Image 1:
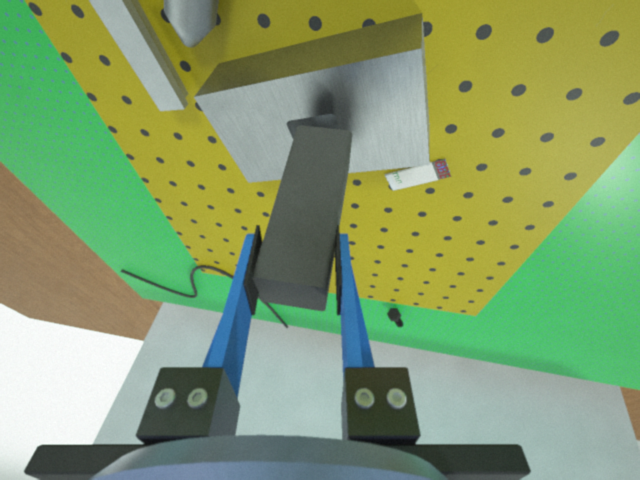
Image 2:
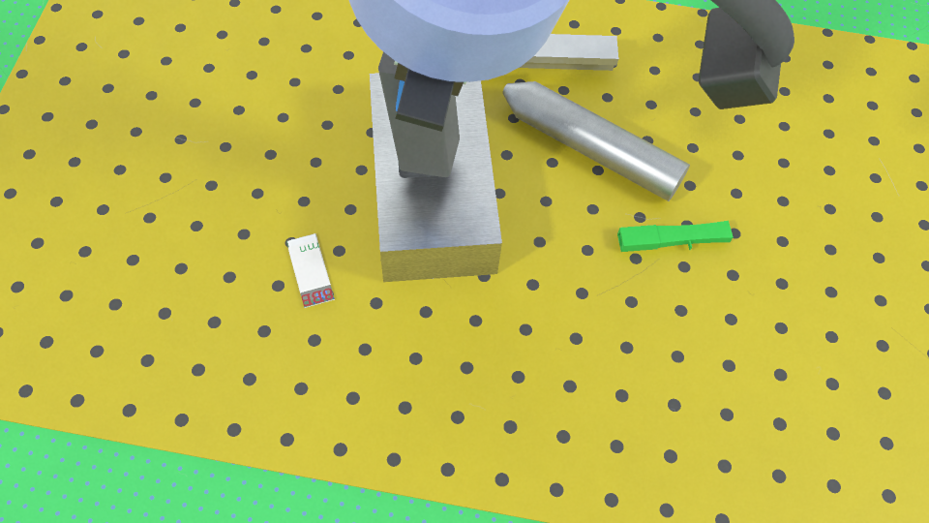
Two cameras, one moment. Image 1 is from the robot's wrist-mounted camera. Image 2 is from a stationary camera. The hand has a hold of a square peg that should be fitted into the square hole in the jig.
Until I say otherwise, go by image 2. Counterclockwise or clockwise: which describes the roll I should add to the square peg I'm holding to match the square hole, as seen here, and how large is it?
Counterclockwise, 18°.

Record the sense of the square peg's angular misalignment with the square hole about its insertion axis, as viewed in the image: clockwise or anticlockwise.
clockwise

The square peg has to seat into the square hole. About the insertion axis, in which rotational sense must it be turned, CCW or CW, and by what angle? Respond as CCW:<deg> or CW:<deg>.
CCW:18

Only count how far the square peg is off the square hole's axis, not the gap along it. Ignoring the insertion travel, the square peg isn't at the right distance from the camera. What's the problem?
It's too close to the camera.

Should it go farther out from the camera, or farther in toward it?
Farther out from the camera, 7 mm.

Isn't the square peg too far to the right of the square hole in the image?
Yes

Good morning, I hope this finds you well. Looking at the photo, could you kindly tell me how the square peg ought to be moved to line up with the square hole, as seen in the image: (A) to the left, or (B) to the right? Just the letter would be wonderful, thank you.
A

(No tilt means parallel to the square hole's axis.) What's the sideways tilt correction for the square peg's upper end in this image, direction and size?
Right, 5°

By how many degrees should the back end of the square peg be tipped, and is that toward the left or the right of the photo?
5°, toward the right.
